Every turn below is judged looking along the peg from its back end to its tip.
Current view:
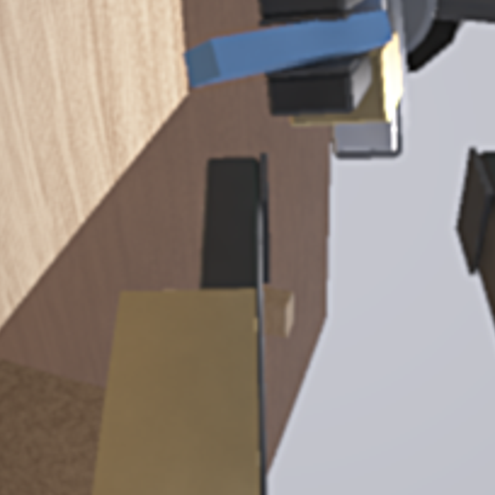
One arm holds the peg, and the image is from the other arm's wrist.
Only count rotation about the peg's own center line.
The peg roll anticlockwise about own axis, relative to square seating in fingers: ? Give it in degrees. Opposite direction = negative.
-15.5
